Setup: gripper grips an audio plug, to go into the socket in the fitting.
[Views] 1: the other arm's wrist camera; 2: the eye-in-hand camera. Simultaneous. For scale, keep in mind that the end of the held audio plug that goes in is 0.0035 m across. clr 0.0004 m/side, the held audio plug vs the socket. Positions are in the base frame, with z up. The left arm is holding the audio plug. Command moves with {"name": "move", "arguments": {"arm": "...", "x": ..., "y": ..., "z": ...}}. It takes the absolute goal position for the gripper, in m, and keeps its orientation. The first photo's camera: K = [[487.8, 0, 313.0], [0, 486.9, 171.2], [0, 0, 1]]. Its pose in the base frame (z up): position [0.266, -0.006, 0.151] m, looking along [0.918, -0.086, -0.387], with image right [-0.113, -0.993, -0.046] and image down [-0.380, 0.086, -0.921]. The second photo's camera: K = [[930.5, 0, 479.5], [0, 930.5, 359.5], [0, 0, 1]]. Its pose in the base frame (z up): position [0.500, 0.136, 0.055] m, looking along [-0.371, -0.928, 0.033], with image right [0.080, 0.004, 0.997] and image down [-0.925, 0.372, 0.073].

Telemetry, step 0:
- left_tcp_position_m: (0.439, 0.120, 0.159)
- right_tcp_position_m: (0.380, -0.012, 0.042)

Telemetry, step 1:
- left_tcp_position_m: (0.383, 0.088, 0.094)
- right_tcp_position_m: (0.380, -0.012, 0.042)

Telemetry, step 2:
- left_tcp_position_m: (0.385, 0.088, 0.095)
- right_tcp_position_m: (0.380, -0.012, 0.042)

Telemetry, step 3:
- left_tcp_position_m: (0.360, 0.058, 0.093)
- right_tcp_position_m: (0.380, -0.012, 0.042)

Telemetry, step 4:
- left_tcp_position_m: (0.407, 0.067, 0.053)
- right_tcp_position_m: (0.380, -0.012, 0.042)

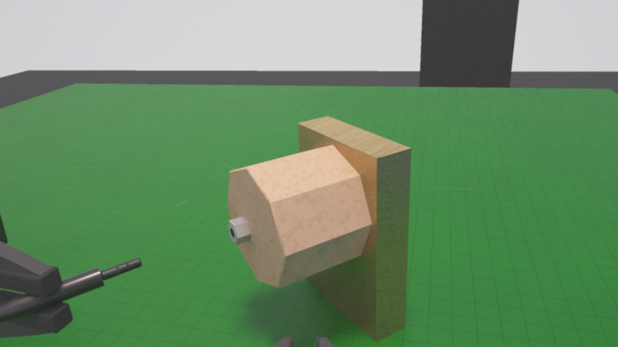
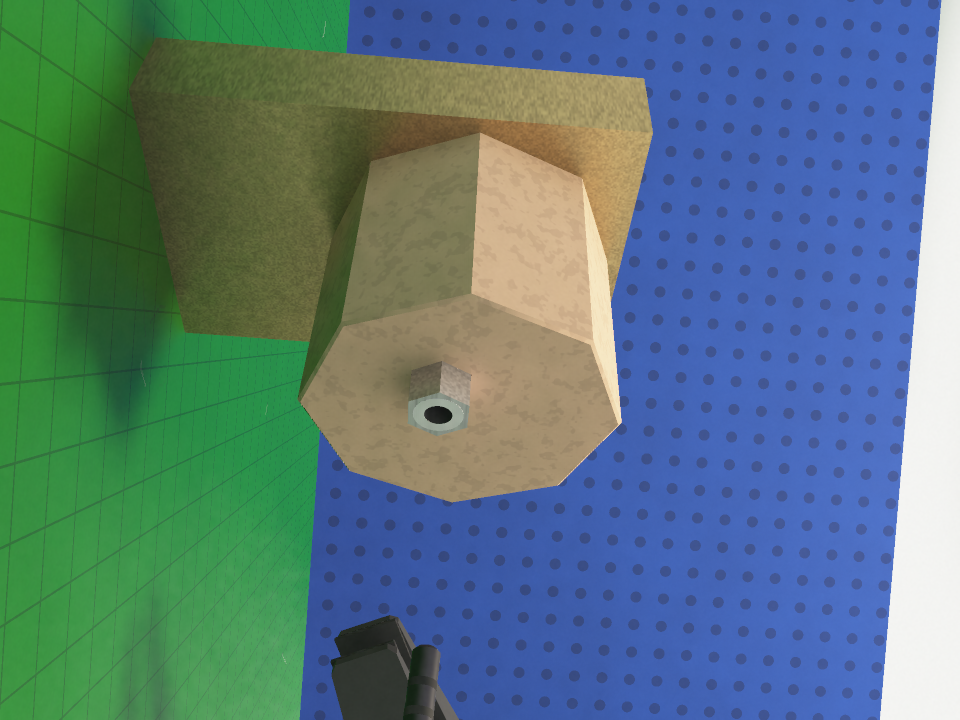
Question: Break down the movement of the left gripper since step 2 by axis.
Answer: (0.022, -0.021, -0.042)
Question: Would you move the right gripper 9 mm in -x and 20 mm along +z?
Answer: {"name": "move", "arguments": {"arm": "right", "x": 0.371, "y": -0.012, "z": 0.062}}
